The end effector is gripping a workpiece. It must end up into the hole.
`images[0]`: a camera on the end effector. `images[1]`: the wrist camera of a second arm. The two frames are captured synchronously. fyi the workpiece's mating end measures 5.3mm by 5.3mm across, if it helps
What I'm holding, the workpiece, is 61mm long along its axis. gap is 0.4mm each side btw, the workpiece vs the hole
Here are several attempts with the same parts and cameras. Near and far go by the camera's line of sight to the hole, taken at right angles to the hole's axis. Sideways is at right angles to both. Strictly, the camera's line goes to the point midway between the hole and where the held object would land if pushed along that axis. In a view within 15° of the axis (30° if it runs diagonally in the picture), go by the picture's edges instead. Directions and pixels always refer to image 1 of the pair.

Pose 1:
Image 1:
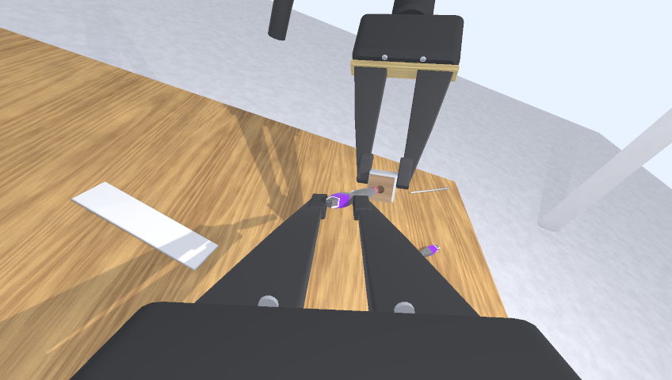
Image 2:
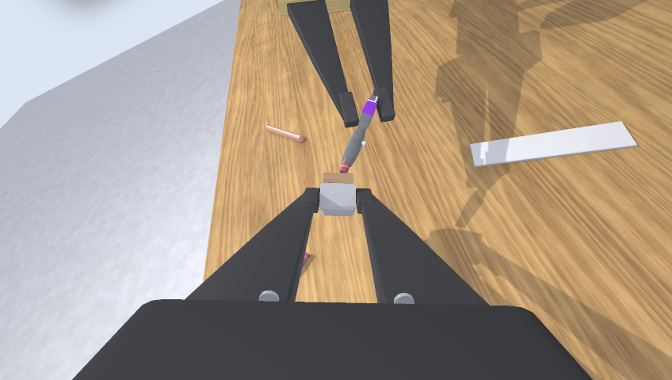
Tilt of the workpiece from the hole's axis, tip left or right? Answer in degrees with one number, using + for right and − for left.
20

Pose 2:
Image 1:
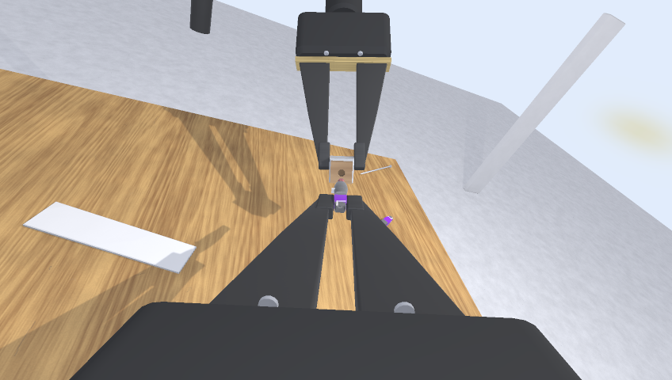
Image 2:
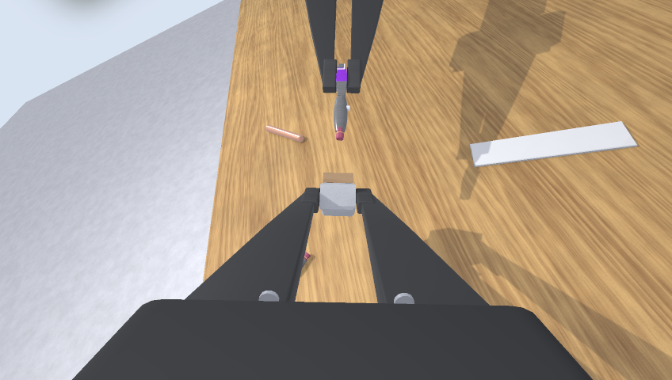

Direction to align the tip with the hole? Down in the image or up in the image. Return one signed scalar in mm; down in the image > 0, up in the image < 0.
0.0

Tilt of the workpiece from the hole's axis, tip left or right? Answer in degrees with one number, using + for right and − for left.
0

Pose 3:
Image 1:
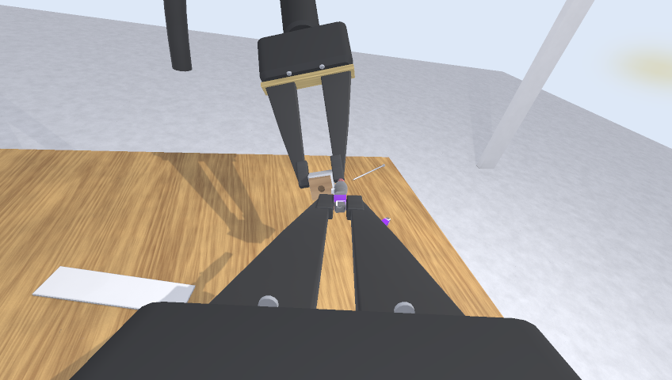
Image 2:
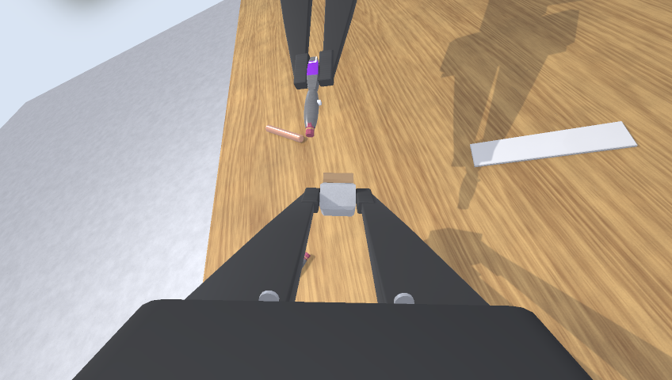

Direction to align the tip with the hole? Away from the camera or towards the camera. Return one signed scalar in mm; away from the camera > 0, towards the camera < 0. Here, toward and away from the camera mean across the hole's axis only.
16.4

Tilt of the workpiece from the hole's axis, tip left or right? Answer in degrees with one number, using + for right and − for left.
0
